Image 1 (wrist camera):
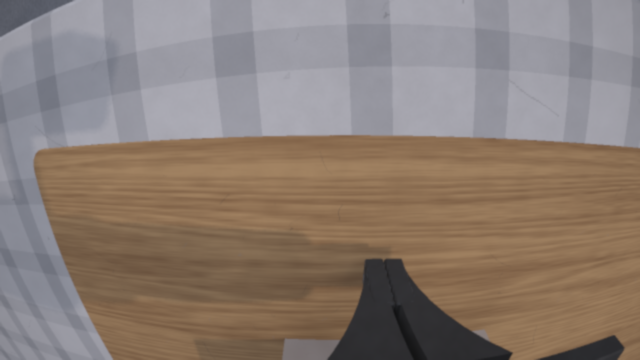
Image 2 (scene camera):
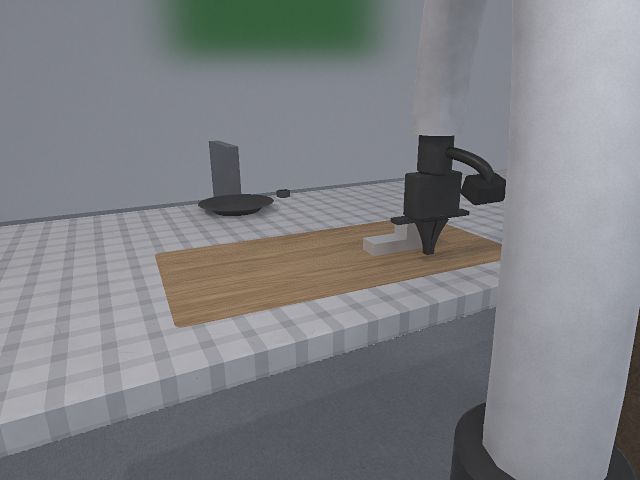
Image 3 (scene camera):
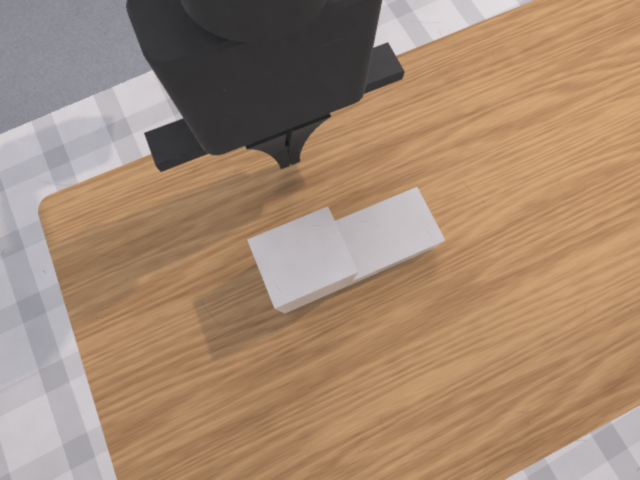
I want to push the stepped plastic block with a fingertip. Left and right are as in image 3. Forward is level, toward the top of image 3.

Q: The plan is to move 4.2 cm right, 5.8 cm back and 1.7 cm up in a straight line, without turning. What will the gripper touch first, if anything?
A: The stepped plastic block
